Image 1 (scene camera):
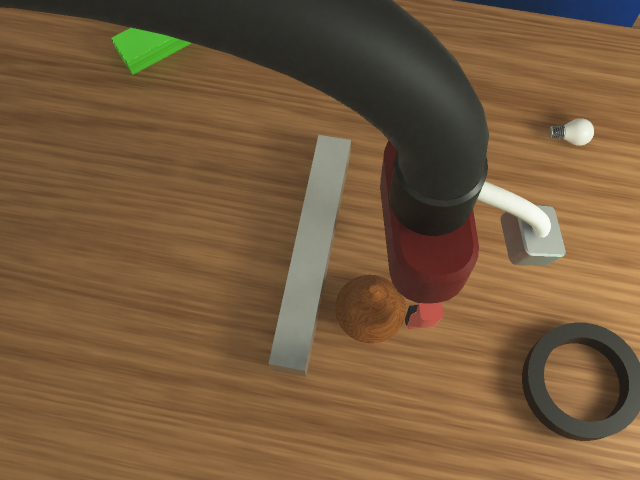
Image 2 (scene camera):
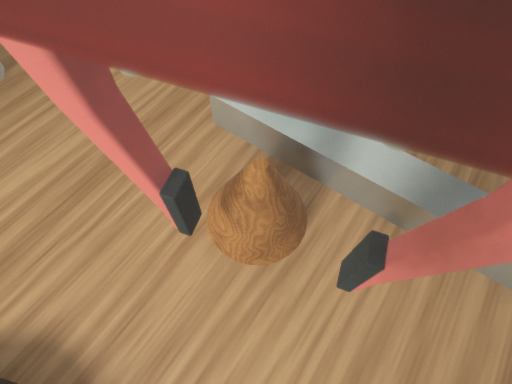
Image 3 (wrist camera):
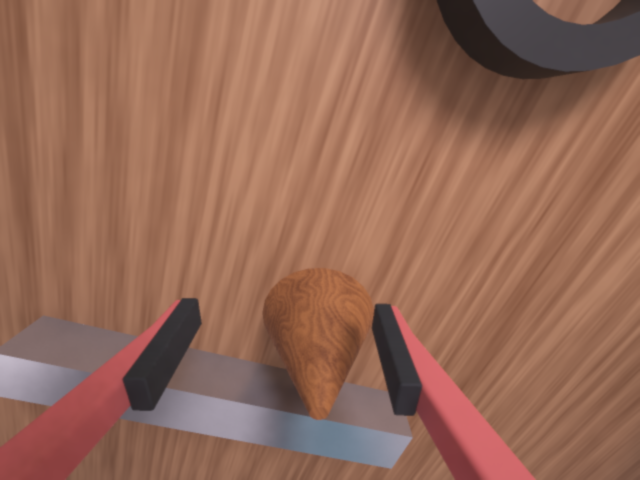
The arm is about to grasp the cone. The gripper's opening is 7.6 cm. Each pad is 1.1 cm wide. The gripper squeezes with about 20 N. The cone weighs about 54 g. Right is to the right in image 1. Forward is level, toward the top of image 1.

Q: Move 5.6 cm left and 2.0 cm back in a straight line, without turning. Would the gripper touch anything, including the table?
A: No
